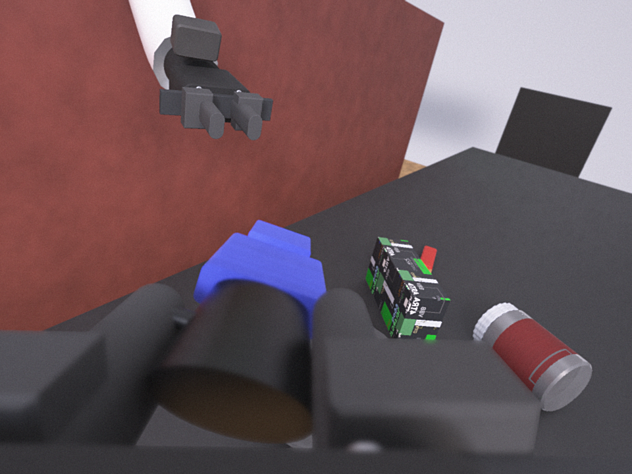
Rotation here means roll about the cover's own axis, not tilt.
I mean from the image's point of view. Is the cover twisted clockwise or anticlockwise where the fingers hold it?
clockwise
